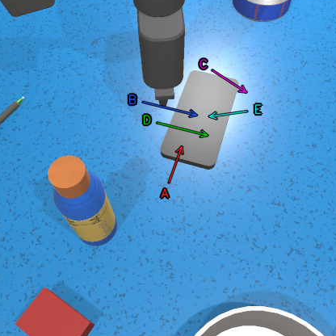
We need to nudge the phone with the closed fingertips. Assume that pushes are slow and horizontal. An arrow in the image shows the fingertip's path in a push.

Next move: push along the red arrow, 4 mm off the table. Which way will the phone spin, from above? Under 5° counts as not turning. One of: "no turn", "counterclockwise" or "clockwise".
no turn
